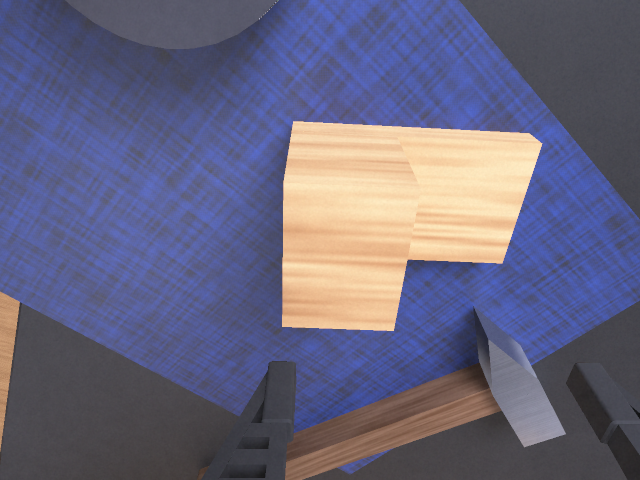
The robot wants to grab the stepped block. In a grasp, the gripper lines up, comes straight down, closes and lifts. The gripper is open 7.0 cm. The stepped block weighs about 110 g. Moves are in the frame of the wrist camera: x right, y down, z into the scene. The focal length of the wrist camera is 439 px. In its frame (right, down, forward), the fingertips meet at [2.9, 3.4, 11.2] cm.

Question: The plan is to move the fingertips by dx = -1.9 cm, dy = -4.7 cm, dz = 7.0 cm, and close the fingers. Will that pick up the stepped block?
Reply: Yes.
